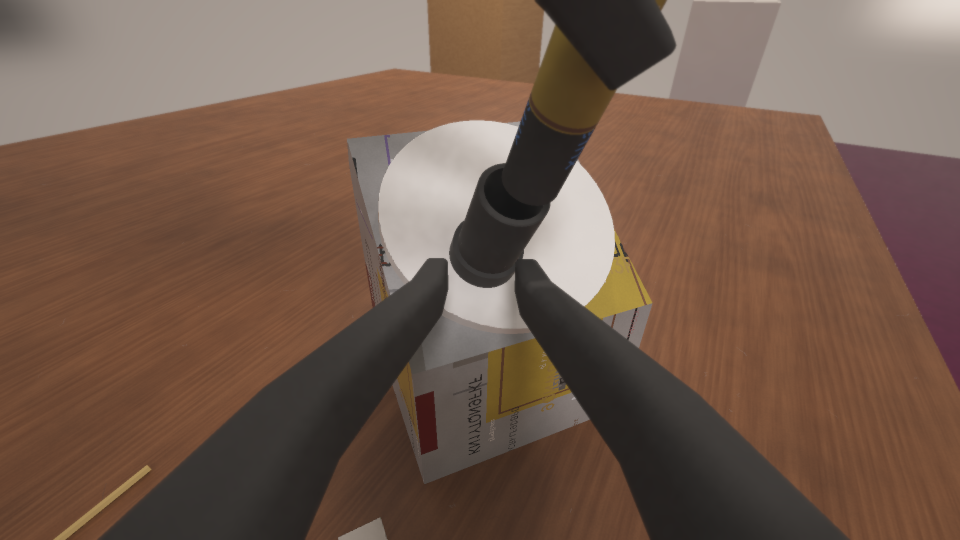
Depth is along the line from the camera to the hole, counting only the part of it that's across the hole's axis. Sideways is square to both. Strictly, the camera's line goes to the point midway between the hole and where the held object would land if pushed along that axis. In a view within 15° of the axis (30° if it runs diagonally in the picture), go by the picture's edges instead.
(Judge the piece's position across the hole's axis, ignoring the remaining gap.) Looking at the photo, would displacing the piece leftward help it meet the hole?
Yes

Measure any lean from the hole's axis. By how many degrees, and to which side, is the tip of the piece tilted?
2° to the right

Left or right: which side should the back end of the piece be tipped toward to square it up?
Right

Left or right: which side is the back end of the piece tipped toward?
Left

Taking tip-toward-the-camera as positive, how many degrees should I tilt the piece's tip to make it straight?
-2 degrees
